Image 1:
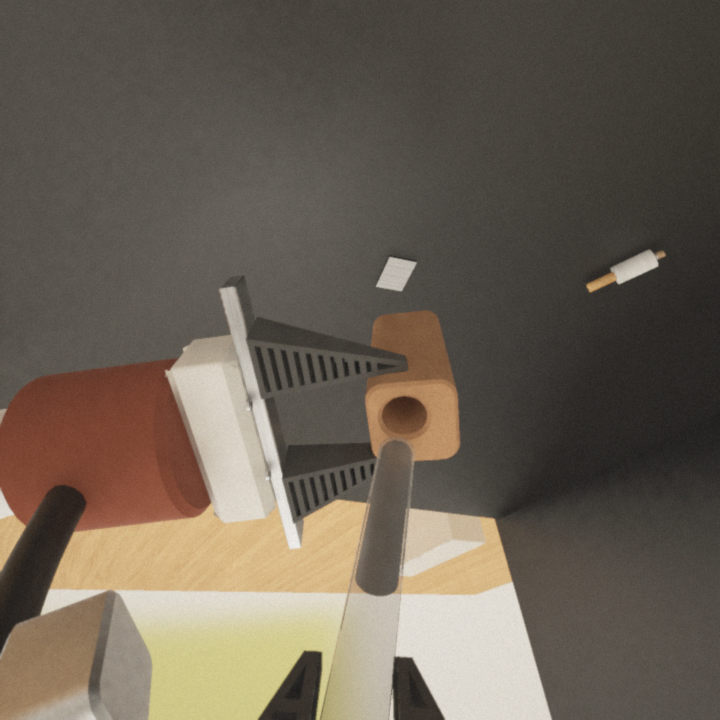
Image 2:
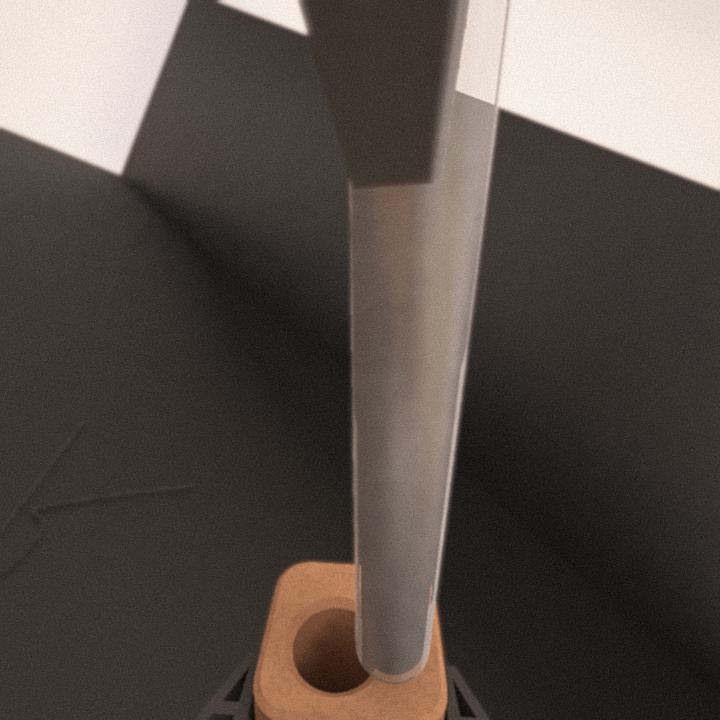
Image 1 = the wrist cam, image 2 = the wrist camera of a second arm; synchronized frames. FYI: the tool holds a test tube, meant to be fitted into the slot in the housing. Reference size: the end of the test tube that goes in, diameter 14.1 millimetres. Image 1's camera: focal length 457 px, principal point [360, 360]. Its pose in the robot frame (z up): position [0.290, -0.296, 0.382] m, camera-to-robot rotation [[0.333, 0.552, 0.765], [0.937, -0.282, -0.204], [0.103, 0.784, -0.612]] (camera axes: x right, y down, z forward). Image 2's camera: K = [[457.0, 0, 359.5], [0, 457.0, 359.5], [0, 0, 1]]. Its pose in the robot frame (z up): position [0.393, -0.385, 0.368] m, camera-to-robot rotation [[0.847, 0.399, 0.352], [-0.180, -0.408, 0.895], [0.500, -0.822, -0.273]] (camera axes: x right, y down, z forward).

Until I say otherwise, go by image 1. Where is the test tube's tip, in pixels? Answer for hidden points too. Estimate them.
[397, 450]
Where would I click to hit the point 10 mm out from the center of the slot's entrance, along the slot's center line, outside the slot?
[405, 432]
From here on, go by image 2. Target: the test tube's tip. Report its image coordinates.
[392, 646]
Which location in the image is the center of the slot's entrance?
[336, 641]
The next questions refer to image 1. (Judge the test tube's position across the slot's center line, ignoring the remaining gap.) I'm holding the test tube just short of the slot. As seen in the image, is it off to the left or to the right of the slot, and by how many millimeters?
To the left, 3.3 mm
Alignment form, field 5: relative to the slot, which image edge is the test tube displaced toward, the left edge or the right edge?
Left edge
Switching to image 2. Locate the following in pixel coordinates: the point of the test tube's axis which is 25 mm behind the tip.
[396, 561]
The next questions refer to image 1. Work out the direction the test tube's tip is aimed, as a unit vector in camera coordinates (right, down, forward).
[0.16, -0.40, 0.90]
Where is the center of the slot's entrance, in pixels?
[404, 418]
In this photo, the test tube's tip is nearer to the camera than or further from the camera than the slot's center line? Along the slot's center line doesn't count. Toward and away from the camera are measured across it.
Further
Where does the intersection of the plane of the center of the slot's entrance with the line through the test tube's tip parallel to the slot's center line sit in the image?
[396, 441]
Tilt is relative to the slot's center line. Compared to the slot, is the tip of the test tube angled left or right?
Right.
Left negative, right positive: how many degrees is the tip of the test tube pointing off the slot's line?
6°
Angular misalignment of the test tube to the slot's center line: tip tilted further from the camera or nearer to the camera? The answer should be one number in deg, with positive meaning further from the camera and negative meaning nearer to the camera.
2
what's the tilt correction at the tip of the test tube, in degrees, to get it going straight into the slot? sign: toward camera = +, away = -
+2°
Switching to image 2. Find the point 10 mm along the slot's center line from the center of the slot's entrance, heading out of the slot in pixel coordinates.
[337, 608]
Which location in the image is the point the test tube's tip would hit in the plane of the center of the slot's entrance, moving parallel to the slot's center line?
[390, 665]
